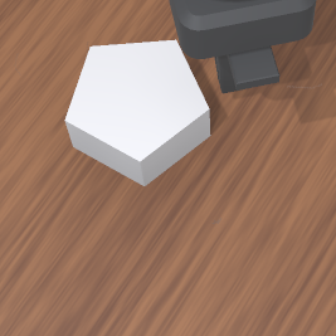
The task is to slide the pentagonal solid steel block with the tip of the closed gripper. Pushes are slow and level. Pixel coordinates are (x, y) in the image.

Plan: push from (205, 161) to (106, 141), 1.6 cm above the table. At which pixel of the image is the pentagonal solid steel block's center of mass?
(138, 108)

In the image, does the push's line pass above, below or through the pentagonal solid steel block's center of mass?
Below it

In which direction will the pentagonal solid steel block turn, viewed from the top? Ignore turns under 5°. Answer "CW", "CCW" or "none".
CW
